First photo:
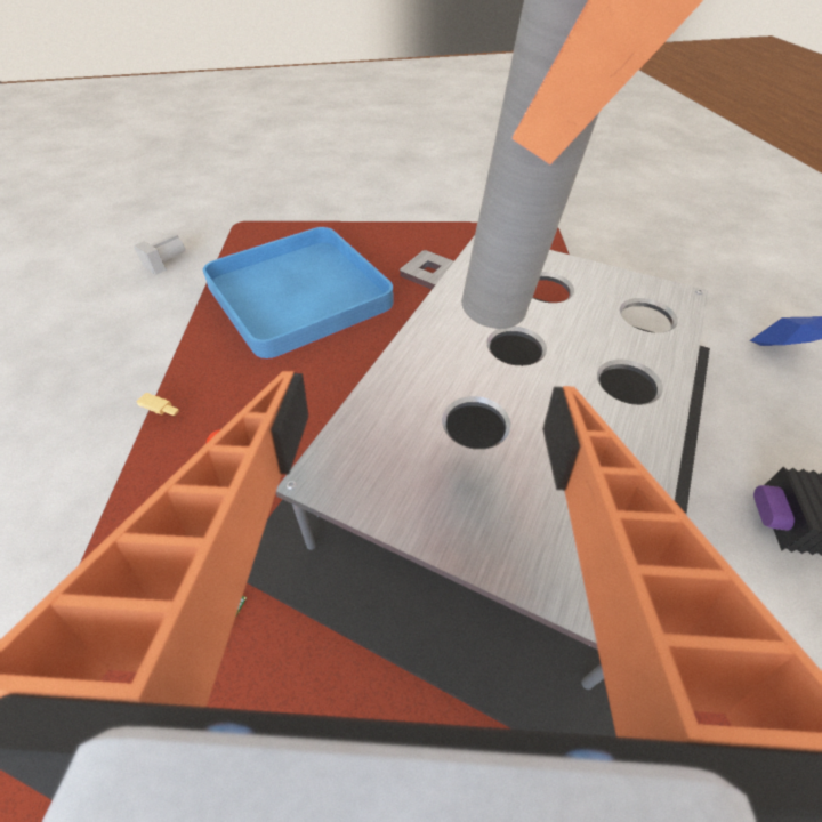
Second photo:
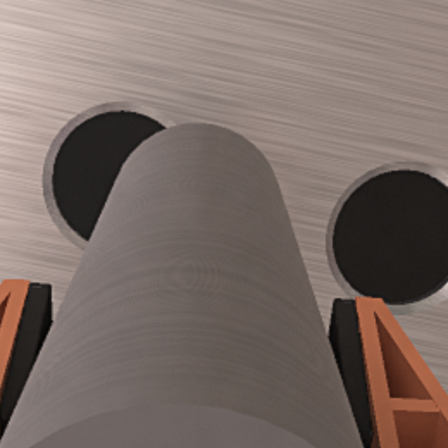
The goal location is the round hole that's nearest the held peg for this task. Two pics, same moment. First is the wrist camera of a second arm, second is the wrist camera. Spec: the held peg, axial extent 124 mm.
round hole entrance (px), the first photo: [476, 421]
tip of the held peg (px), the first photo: [494, 304]
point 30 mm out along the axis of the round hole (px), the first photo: [483, 380]
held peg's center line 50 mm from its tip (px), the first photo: [525, 196]
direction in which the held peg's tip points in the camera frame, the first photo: [-0.07, 0.57, 0.82]
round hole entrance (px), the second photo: [121, 182]
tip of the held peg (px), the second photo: [196, 208]
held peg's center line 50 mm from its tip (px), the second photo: [191, 290]
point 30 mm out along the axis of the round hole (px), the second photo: [121, 196]
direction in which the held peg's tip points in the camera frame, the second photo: [0.05, -0.33, 0.94]
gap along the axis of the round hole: 0.0638 m
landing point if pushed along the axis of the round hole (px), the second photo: [177, 175]
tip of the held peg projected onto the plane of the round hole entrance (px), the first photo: [477, 403]
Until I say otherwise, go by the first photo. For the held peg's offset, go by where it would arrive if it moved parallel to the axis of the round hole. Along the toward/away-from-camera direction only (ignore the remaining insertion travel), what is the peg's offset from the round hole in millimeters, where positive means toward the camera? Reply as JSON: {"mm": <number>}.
{"mm": -12.5}
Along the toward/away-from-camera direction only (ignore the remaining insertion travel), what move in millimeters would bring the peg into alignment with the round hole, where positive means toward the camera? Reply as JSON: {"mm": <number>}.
{"mm": 12.5}
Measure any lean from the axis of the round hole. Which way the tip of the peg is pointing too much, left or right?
It points too much to the left.
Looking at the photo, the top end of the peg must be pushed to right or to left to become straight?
left
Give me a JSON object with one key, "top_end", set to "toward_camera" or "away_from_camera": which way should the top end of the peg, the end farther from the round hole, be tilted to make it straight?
{"top_end": "away_from_camera"}
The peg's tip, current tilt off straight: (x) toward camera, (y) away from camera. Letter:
y
